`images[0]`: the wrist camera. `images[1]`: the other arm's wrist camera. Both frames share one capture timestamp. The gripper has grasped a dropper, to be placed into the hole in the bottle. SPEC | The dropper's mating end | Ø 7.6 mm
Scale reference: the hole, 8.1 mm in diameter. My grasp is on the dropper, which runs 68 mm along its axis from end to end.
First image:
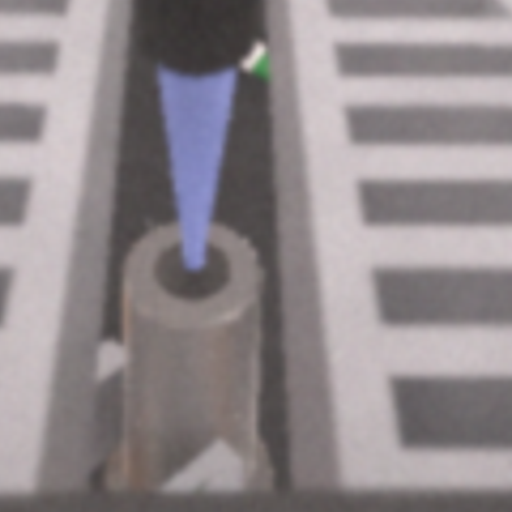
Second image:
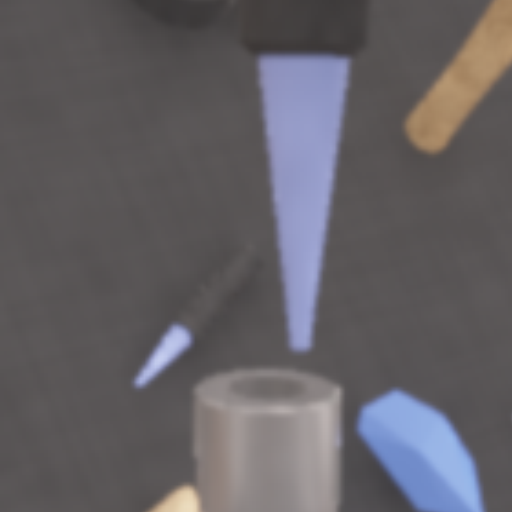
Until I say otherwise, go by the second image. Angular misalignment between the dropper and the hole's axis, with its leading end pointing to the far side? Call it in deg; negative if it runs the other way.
0
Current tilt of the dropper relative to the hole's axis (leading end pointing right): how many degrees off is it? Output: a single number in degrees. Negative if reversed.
0
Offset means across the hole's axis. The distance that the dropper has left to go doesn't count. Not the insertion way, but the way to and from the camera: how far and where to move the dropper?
2.7 mm farther from the camera
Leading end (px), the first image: (193, 263)
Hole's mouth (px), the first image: (192, 269)
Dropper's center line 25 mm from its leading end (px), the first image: (197, 48)
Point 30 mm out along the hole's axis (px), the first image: (197, 20)
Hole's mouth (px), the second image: (268, 387)
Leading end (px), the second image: (299, 347)
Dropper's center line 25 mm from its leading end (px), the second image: (304, 58)
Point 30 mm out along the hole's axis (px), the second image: (269, 55)
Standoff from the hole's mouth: 4.7 mm
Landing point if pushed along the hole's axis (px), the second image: (299, 396)
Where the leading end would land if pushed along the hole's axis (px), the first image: (193, 301)
